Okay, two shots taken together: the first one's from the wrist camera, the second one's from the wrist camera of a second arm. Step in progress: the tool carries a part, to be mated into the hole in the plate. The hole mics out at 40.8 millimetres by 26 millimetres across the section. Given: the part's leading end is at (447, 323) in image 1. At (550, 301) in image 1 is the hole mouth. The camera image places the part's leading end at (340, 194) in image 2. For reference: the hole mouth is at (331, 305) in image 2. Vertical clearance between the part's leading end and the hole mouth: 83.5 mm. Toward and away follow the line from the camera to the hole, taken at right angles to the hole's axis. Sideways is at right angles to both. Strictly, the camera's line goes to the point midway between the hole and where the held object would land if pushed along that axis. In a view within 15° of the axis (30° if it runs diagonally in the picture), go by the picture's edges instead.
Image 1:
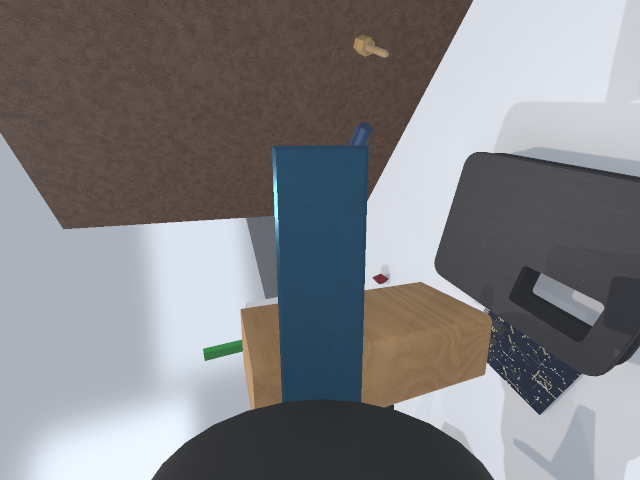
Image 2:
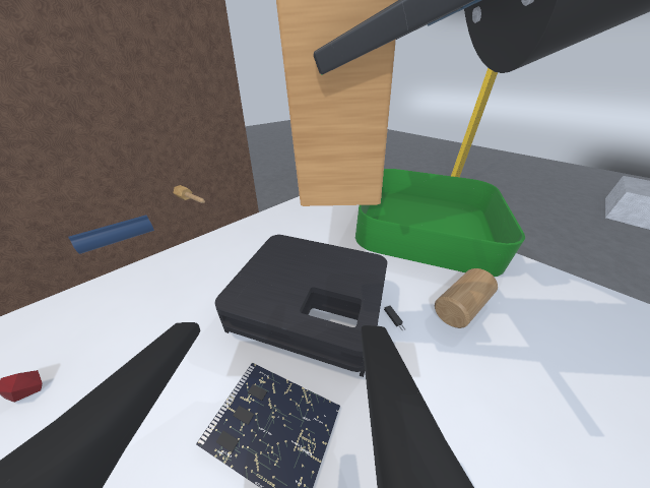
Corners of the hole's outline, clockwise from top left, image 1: (523, 264), (606, 305), (580, 344), (507, 298)
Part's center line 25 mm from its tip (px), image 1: (399, 333)
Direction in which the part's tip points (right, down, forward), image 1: [0.94, -0.07, 0.34]
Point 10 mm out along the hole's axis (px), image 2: (332, 296)
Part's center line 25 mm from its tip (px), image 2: (339, 146)
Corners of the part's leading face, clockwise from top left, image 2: (305, 186), (375, 184), (381, 204), (299, 206)
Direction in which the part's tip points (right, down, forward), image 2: [0.05, 0.81, 0.58]
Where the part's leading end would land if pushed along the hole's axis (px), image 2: (333, 298)
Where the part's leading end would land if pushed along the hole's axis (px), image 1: (554, 290)
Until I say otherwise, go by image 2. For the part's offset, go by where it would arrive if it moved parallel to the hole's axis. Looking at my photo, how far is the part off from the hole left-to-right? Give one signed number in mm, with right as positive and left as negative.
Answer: +1.0 mm
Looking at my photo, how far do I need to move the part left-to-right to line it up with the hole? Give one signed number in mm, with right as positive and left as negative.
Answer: -1.0 mm
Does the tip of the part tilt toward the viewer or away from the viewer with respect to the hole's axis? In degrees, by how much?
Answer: Toward, 1°
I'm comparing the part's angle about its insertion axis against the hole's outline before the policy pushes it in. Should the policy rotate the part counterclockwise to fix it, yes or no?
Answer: No.
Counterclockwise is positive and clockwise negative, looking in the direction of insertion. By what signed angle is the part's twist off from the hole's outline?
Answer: +15°
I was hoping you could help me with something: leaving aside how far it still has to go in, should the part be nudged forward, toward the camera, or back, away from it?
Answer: forward
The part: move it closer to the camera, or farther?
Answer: Closer
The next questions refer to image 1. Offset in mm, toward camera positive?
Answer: 5.4 mm
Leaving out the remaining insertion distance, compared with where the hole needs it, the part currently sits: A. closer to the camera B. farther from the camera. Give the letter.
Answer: A
